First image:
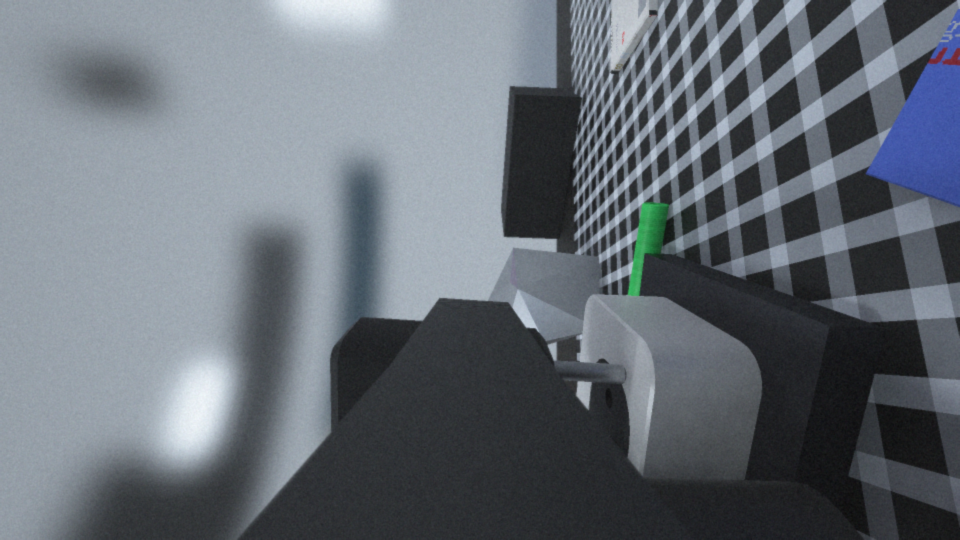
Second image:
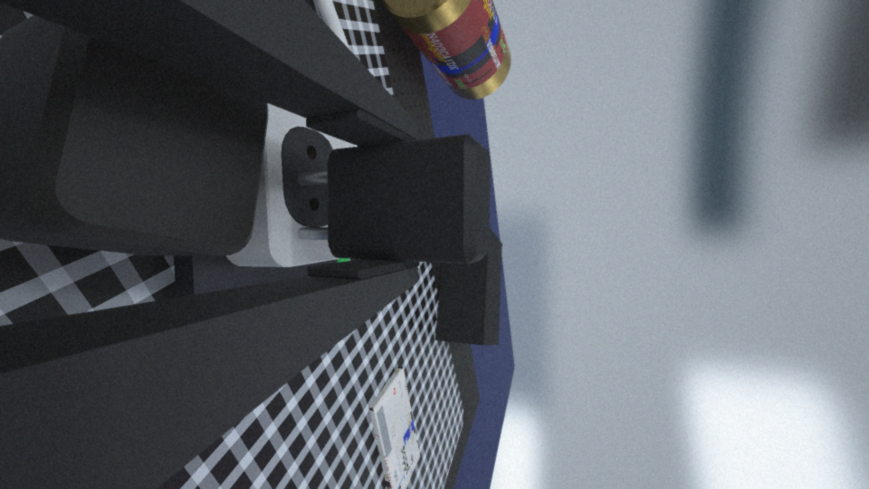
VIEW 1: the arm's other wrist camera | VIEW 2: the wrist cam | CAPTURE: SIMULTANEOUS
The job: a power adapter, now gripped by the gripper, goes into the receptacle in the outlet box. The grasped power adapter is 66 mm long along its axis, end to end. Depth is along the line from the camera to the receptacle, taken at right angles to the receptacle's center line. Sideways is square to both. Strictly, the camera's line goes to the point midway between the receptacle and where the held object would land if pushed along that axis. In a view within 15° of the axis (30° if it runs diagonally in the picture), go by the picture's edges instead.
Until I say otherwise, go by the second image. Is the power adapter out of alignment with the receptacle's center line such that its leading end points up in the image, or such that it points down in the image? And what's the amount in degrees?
2 deg up
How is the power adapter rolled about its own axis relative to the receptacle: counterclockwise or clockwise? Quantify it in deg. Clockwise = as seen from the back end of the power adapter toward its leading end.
2 deg clockwise
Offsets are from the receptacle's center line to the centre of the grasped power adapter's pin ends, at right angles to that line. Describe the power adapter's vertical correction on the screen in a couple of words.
Move it up
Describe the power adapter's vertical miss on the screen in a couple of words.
Too far down
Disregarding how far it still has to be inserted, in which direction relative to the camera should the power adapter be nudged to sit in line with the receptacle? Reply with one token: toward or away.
away
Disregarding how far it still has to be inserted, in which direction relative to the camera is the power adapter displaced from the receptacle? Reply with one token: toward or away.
toward
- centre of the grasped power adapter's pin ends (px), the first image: (617, 410)
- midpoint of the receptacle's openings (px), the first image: (604, 431)
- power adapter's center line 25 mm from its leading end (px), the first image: (513, 404)
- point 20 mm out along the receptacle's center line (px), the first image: (529, 428)
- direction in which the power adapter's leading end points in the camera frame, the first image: [1.00, 0.07, 0.02]
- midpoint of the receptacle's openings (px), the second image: (313, 178)
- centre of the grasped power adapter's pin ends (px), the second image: (301, 206)
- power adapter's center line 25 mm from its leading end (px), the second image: (360, 204)
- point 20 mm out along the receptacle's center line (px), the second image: (358, 173)
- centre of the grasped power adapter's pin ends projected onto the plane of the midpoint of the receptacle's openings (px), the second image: (299, 206)
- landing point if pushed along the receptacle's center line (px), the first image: (619, 410)
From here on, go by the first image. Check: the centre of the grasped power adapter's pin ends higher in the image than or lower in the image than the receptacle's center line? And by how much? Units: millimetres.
4.9 mm higher
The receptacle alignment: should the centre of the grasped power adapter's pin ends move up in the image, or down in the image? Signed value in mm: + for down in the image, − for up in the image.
4.9
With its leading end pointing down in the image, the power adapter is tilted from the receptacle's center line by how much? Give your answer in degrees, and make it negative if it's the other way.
1
